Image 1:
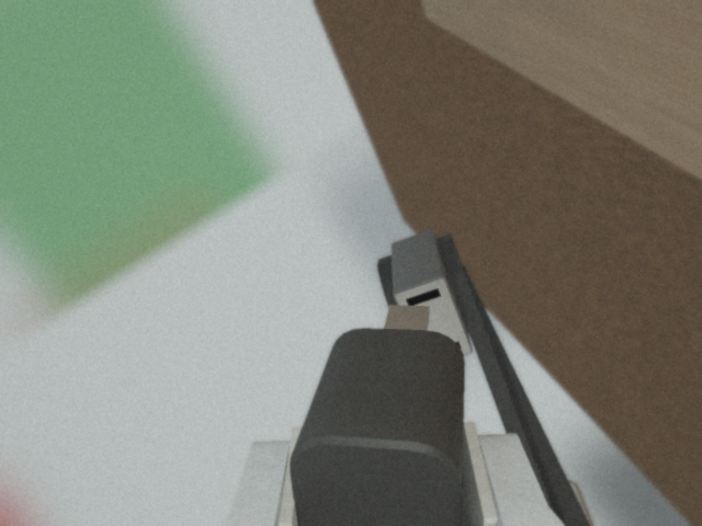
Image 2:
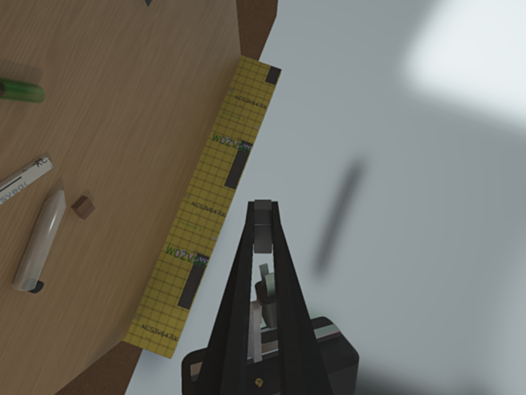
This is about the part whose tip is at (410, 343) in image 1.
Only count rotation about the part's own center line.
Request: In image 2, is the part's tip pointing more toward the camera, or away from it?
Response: Toward
